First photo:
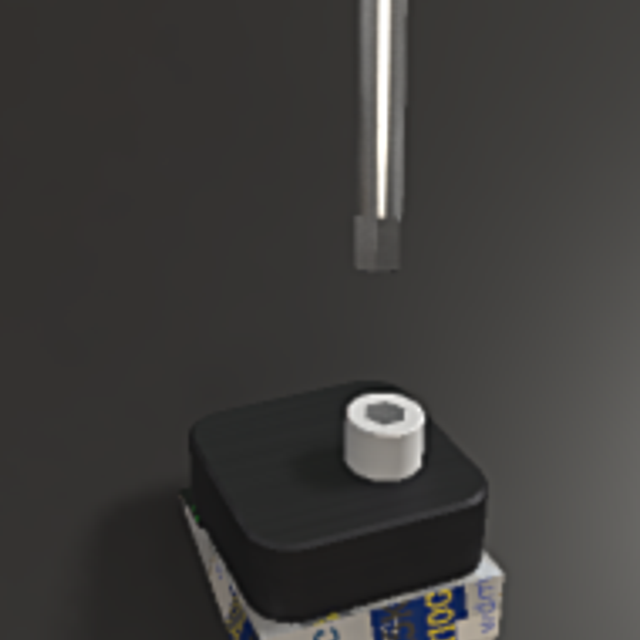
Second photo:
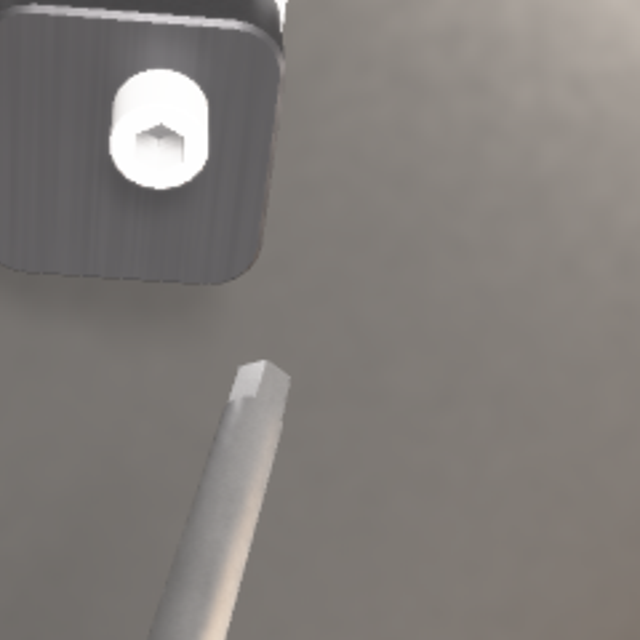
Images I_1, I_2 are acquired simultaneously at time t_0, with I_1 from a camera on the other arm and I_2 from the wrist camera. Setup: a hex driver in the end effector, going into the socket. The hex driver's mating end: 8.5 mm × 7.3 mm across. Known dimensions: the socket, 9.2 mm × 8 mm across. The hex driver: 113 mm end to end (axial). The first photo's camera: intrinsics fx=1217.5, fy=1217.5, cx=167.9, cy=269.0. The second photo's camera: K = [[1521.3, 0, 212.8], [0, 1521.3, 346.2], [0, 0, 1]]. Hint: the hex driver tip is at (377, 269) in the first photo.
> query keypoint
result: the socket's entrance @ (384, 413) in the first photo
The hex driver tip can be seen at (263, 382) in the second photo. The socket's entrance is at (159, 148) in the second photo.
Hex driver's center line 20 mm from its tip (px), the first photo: (378, 155)
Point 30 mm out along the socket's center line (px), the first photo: (389, 282)
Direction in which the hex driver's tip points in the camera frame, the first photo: [0.03, 0.97, 0.23]
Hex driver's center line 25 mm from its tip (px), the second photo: (231, 488)
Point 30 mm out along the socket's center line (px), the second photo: (156, 258)
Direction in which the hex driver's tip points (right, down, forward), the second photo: [0.19, -0.53, 0.83]
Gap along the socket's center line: 43 mm
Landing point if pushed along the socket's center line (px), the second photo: (253, 213)
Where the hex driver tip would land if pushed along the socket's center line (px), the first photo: (371, 468)

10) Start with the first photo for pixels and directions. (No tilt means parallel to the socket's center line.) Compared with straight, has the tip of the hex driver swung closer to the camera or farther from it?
closer

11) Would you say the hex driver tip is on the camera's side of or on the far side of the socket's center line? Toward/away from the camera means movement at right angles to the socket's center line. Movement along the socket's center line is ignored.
Camera's side

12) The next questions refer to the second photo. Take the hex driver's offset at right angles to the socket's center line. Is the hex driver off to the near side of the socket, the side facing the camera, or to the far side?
far

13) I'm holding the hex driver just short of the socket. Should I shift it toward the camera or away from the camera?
I should shift it toward the camera.

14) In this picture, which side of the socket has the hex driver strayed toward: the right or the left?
It has strayed toward the right.

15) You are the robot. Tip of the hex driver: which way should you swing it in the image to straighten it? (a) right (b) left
b

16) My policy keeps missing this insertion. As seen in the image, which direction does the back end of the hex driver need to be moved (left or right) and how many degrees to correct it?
Right, 12 degrees
